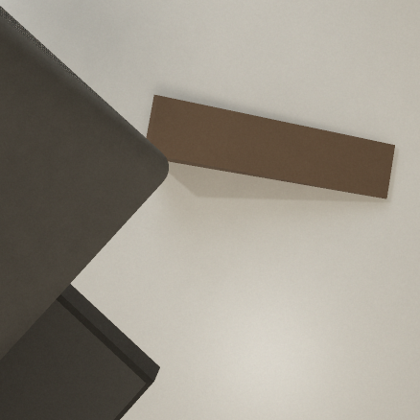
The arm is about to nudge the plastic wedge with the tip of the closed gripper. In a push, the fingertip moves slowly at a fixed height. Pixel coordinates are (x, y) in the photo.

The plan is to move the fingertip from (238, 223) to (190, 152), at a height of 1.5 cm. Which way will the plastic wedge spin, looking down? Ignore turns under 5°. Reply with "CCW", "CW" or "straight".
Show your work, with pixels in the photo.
In the photo, it goes mostly up.
The center of mass is at (241, 144).
The push's line passes left of the center of mass.
Pushing up, left of the center of mass, turns it clockwise.
Answer: CW
